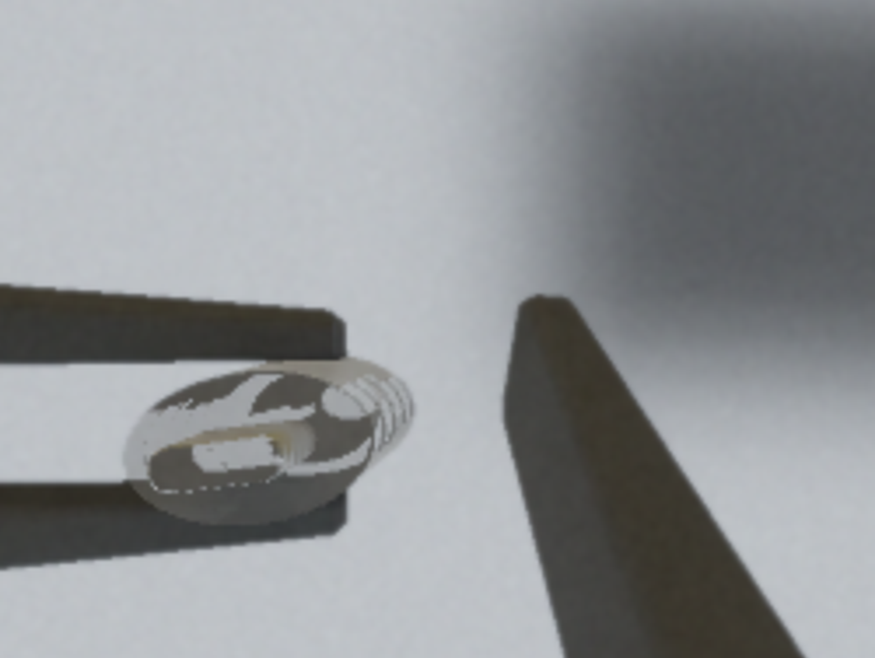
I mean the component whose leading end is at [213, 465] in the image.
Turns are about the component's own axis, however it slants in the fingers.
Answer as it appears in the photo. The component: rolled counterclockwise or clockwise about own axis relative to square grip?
counterclockwise
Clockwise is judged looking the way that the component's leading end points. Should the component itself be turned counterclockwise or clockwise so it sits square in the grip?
counterclockwise
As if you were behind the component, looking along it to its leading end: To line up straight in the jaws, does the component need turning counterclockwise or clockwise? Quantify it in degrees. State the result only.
counterclockwise, 8°
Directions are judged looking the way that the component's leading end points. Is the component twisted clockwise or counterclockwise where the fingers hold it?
clockwise
